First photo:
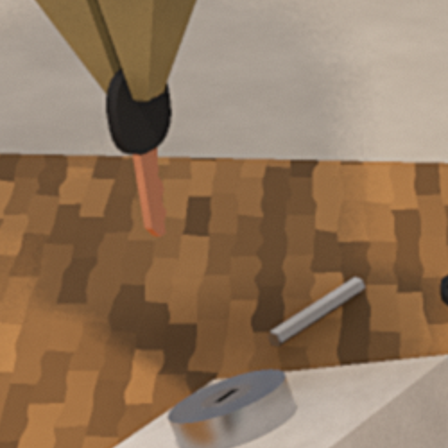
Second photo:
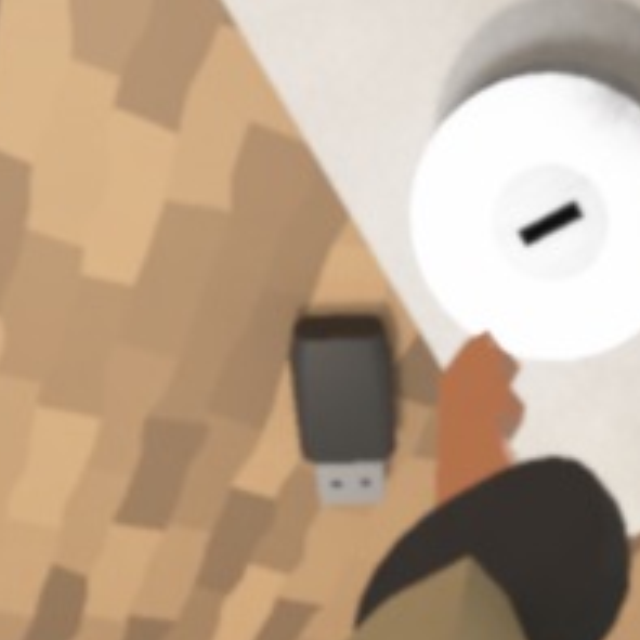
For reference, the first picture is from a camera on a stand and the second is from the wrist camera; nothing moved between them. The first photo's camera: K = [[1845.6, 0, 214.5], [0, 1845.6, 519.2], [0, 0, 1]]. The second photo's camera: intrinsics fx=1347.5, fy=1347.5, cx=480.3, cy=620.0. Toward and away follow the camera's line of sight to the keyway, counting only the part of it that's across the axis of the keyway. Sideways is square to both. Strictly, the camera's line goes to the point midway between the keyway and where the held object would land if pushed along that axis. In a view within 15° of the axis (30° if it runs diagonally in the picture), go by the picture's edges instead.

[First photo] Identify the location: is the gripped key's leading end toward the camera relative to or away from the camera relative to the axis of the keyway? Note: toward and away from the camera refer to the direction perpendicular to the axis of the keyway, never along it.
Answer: away
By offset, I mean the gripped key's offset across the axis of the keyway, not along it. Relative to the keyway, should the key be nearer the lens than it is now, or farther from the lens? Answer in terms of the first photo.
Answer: Nearer
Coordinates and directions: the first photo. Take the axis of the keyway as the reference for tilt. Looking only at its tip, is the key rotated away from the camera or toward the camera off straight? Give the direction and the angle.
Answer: Away from the camera, 10°
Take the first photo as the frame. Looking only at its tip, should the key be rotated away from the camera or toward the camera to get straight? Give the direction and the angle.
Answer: Toward the camera, 10°
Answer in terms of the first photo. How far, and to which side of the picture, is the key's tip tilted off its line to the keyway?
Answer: 11° to the left
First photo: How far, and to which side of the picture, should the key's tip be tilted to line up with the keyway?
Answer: 11° to the right
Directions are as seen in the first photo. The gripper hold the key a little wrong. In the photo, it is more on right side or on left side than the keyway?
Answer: Left side
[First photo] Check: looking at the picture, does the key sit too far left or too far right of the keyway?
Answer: Too far left
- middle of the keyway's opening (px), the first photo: [226, 396]
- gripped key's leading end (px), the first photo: [159, 234]
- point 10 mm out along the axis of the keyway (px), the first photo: [212, 359]
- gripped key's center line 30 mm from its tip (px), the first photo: [140, 113]
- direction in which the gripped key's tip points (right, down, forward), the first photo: [0.14, 0.87, 0.48]
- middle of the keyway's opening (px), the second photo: [550, 224]
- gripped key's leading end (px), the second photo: [484, 342]
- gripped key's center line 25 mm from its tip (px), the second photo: [485, 534]
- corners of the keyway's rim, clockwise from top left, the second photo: [514, 230], [575, 197], [586, 217], [525, 249]
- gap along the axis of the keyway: 43.2 mm
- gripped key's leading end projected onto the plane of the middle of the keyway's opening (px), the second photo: [540, 209]
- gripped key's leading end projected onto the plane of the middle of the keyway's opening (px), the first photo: [220, 396]
